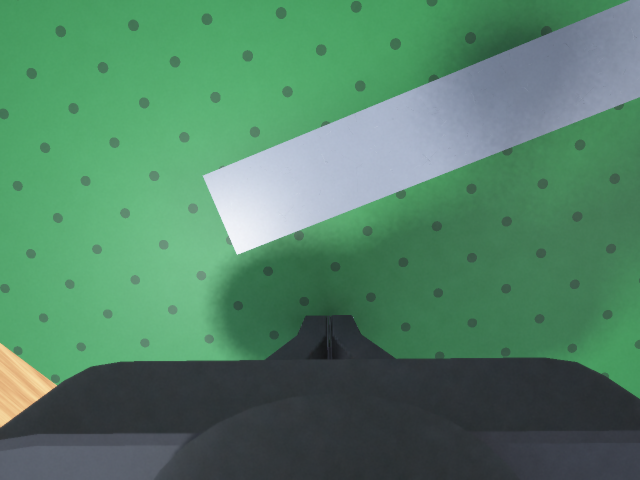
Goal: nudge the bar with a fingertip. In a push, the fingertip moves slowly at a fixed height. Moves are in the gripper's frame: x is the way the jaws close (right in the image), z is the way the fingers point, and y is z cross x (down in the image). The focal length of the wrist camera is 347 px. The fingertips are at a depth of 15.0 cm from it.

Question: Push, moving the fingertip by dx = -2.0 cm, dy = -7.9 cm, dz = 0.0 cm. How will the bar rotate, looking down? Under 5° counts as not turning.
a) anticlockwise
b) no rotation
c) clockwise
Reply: c
